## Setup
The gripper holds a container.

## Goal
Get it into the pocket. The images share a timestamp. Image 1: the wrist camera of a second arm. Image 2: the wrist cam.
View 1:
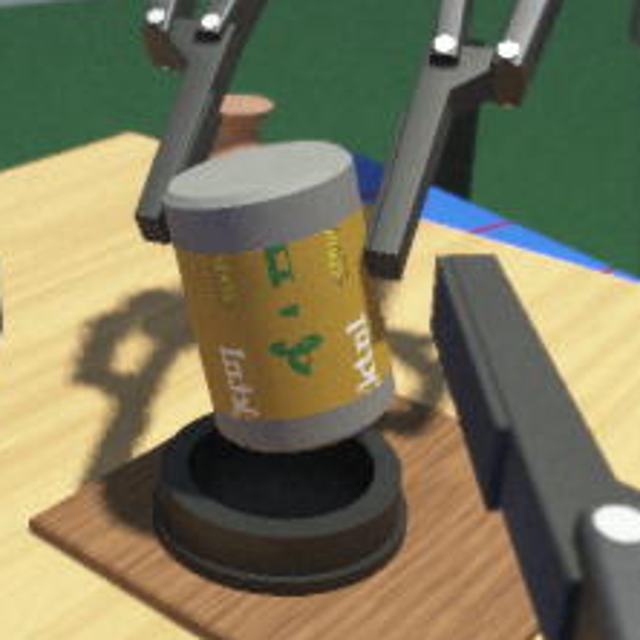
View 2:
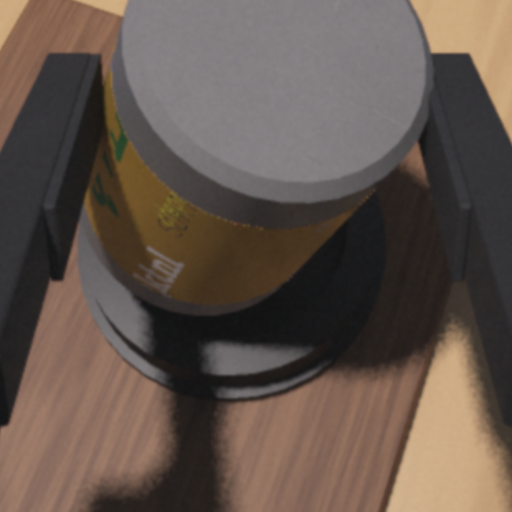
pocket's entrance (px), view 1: (281, 463)

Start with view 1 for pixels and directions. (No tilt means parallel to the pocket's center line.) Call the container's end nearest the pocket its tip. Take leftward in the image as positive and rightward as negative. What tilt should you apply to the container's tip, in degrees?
14°

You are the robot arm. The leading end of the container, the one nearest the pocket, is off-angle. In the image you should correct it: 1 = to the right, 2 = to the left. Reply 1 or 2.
2
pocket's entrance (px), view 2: (230, 220)
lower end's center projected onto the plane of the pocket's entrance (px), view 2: (201, 227)
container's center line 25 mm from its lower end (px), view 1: (286, 315)
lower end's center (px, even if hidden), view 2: (197, 198)
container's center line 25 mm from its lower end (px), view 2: (227, 146)
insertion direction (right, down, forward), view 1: [-0.02, 0.92, 0.39]

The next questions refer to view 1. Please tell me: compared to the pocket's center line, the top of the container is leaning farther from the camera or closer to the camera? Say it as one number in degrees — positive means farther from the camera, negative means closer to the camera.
5
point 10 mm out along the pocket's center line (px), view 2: (228, 202)
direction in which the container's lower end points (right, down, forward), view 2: [-0.25, 0.46, 0.85]
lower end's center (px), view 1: (307, 410)
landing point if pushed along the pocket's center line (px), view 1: (304, 465)
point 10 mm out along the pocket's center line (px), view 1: (282, 428)

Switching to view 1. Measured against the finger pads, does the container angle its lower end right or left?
right
